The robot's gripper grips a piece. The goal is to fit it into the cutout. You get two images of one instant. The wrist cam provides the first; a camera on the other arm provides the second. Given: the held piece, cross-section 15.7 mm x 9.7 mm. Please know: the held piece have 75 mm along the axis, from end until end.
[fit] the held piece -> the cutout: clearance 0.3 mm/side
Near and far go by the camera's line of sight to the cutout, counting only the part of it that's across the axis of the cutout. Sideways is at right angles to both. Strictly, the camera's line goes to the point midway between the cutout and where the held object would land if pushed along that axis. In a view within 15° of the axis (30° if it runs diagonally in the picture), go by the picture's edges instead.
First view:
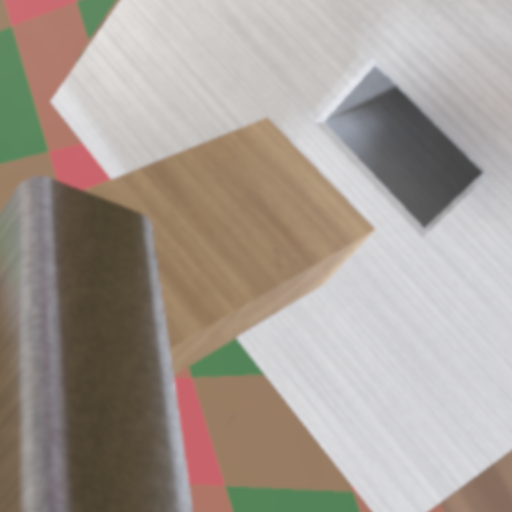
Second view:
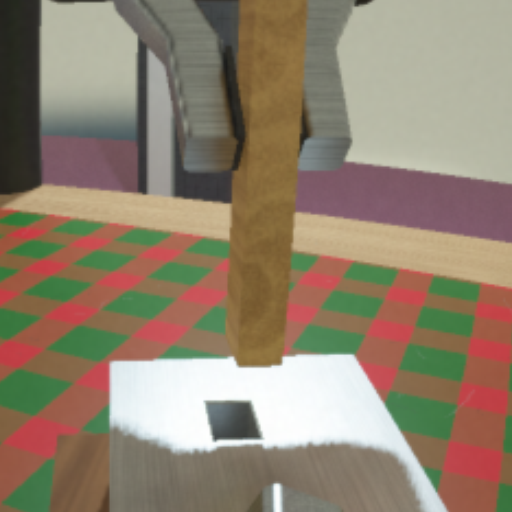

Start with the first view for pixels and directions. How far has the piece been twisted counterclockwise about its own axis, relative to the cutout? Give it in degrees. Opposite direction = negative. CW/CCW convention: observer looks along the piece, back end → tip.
1
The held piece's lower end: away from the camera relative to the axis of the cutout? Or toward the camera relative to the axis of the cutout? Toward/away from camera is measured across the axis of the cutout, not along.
away
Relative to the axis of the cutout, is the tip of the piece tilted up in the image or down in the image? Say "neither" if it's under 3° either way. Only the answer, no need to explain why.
neither
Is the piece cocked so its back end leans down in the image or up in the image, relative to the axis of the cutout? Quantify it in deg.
1° down
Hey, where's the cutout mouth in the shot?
(396, 146)
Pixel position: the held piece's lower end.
(298, 198)
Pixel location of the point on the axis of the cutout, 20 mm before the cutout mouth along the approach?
(305, 186)
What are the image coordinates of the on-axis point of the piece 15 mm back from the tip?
(219, 237)
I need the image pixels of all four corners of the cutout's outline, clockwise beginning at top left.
(372, 65), (480, 173), (421, 230), (321, 122)
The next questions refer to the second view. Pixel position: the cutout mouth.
(232, 419)
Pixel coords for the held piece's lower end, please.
(252, 352)
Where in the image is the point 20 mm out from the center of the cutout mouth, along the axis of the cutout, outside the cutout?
(236, 340)
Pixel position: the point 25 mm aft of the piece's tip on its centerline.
(259, 242)
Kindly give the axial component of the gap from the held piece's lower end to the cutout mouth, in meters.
0.017
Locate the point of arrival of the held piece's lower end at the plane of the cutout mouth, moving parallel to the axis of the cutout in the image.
(248, 419)
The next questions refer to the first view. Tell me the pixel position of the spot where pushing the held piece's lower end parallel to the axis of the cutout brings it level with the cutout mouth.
(375, 164)
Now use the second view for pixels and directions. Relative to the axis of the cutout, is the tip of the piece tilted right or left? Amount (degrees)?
1° left
